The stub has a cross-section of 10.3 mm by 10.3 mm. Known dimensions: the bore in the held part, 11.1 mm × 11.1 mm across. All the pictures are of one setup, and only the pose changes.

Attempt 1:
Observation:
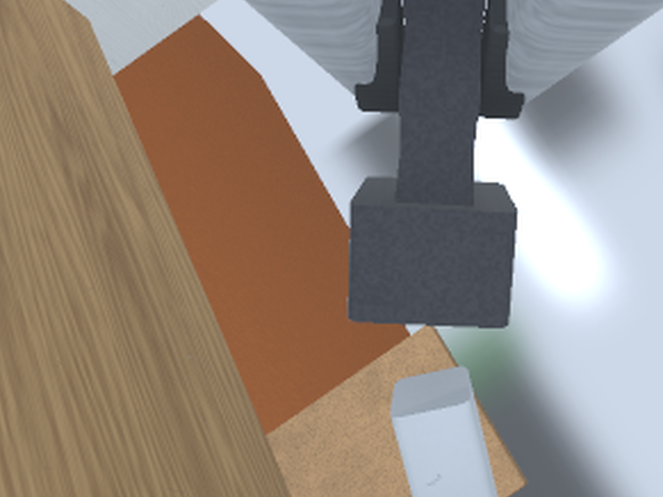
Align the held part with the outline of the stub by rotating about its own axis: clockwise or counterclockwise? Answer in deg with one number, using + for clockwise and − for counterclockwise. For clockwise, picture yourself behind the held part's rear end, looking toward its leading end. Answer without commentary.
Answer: 0
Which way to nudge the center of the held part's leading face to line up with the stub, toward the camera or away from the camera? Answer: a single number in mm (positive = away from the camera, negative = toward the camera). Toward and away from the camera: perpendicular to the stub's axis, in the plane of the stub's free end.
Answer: -3.2
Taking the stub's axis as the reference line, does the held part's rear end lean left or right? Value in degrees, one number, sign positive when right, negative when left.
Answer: 16
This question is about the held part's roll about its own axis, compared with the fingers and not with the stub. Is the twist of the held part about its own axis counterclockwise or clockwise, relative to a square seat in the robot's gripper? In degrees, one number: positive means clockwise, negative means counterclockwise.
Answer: 0
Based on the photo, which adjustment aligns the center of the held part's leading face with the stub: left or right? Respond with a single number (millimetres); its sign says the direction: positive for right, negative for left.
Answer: -2.8
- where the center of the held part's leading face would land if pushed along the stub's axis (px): (448, 374)

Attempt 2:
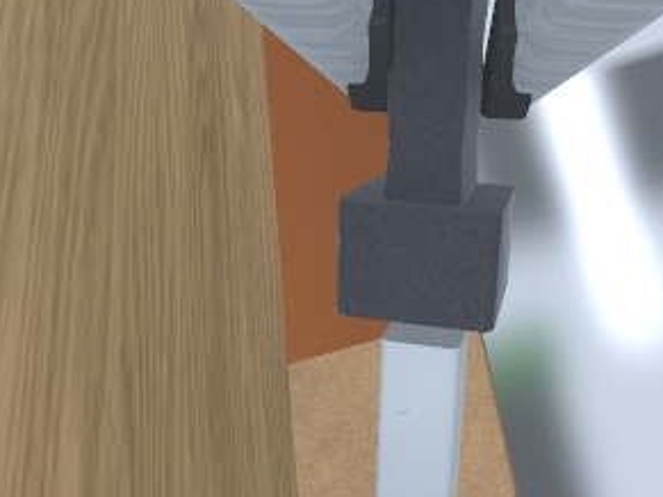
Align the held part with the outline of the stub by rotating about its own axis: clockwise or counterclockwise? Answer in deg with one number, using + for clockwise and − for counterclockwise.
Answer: 0
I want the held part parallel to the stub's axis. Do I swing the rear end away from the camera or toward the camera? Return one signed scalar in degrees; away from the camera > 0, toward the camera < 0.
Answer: 0
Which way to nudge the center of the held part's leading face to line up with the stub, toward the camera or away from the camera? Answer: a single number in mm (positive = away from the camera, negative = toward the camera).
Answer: 0.2
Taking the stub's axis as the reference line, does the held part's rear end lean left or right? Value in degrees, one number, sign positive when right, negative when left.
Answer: 0
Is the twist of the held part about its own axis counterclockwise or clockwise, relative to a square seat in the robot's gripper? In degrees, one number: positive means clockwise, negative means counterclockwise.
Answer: 11
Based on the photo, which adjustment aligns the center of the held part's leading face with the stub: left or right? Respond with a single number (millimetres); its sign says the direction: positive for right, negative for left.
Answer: 0.0
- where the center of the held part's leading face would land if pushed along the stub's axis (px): (426, 330)

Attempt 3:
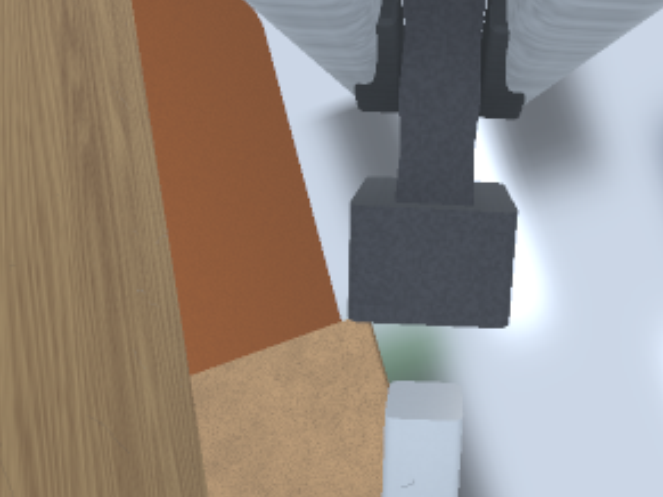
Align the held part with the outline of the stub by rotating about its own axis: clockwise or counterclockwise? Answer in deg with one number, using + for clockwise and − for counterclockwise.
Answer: 0
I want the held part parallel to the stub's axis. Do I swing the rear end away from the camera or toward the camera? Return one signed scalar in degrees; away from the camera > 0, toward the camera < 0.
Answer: 0
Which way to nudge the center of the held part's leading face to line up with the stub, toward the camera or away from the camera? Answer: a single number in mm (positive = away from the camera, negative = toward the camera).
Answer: 0.0
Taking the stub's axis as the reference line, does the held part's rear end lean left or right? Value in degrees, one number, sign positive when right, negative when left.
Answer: 0
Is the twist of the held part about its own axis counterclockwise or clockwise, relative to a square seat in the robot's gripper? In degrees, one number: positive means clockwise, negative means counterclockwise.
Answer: 0
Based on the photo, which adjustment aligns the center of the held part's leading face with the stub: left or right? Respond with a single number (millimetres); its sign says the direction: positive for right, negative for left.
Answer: 0.0
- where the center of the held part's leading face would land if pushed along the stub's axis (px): (424, 399)

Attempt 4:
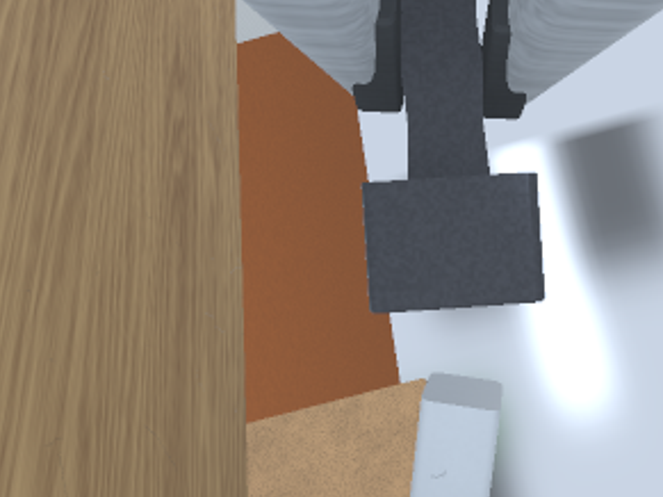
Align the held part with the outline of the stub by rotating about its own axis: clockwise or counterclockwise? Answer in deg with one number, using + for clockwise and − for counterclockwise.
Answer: 8
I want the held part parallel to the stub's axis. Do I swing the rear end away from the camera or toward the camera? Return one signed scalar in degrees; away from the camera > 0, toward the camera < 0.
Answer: -7
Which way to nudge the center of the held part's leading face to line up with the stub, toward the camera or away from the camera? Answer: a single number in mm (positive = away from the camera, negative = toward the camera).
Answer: 6.1
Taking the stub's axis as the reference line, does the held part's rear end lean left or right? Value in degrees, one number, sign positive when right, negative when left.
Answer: -11
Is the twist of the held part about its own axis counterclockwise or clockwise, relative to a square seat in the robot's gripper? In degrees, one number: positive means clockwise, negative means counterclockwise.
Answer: 0
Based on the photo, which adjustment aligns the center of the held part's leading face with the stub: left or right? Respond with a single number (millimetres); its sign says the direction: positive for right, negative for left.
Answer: 2.4
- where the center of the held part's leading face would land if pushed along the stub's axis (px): (442, 406)

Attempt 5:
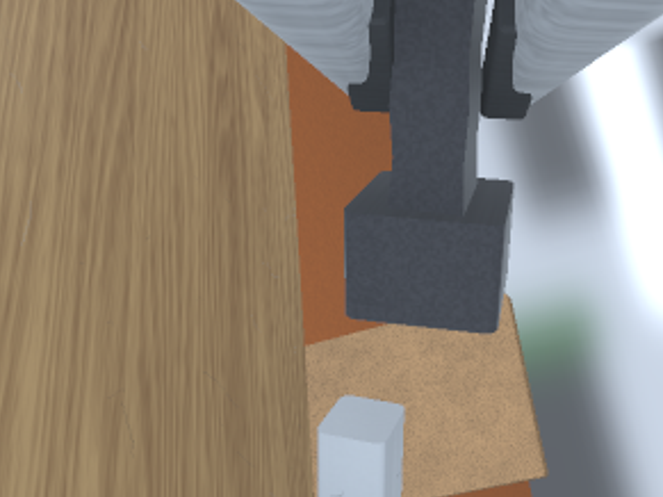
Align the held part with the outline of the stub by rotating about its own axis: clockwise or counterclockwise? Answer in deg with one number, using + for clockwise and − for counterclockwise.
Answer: 5
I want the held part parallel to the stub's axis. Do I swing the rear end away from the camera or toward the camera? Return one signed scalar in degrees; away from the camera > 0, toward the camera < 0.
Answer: 4
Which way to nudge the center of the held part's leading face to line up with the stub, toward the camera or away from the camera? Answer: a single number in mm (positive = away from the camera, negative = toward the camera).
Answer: 1.0
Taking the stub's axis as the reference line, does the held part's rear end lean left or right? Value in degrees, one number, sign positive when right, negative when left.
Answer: -1
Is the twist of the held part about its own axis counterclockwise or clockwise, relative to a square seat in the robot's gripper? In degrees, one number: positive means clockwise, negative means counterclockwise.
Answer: 9
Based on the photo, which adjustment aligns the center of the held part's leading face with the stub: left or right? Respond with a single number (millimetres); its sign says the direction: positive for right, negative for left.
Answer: -9.3
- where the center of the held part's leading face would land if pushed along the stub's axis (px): (426, 422)

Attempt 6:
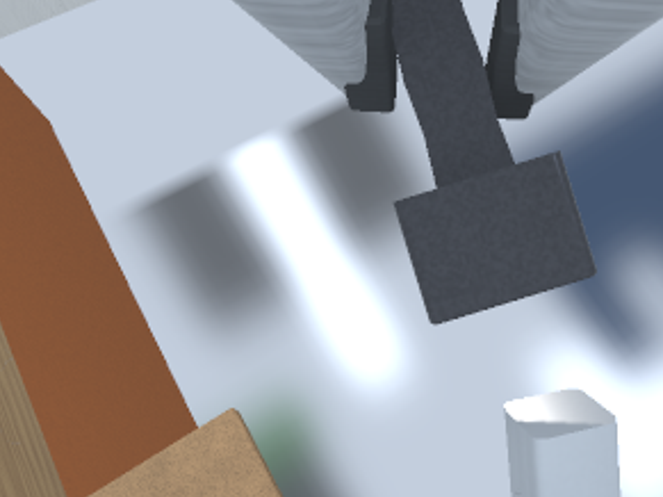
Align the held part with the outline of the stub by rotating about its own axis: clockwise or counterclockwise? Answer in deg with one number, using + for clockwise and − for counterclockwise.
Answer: -16
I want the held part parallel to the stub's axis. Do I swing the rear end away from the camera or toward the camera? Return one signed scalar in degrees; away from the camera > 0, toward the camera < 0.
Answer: -6
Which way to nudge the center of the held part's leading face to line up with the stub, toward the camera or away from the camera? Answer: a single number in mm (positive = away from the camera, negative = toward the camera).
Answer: -6.8
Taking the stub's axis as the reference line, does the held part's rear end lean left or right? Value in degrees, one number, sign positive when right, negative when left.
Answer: -13
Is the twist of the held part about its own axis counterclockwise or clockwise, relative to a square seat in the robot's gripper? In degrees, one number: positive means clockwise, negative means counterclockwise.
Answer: 2
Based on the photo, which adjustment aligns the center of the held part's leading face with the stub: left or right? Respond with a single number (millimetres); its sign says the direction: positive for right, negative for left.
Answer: 4.9
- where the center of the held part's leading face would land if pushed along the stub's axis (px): (515, 389)

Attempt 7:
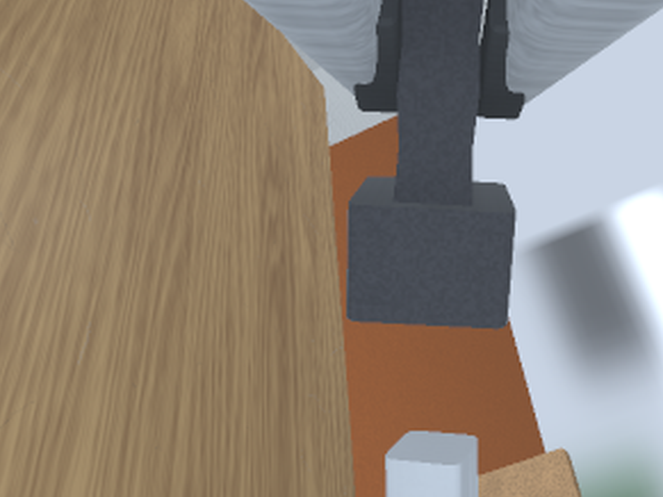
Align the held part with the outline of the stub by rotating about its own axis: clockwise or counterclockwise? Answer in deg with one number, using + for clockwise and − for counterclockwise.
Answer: 17
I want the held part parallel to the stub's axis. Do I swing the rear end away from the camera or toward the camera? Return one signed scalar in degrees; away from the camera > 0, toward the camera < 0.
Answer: 11
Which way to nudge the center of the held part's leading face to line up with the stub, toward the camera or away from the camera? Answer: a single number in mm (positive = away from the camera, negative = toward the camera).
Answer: 0.1
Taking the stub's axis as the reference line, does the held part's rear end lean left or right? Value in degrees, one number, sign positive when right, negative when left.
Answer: 4
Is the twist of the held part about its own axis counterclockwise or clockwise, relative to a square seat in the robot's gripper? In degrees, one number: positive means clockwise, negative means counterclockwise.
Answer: 1
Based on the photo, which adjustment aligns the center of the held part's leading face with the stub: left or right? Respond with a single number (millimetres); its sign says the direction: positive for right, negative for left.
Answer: 0.0
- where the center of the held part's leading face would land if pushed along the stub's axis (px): (432, 447)

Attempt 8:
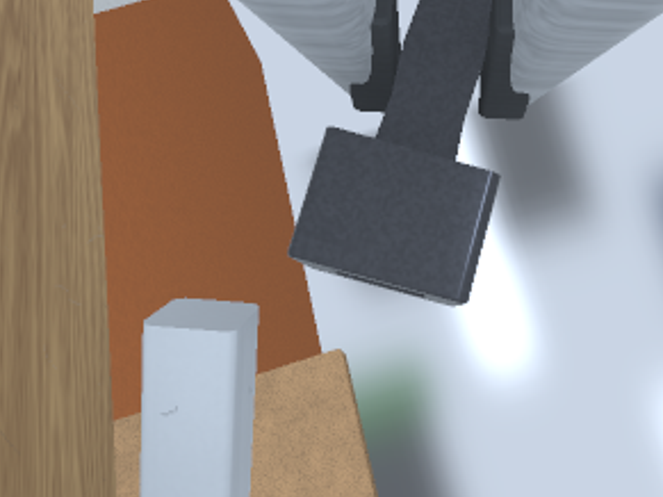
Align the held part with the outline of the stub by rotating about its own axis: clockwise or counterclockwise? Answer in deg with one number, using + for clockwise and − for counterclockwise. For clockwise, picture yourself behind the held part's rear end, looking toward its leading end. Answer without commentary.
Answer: 0
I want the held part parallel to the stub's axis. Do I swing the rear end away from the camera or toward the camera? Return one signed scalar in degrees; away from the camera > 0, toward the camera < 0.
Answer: -16
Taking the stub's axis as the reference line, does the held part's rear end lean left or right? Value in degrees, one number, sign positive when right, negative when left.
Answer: 14
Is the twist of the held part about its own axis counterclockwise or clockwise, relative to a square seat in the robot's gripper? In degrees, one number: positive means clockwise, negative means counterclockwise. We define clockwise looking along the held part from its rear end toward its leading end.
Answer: -2
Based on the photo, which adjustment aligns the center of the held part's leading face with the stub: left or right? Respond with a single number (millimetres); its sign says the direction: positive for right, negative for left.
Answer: -19.4
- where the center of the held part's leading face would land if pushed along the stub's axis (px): (376, 325)
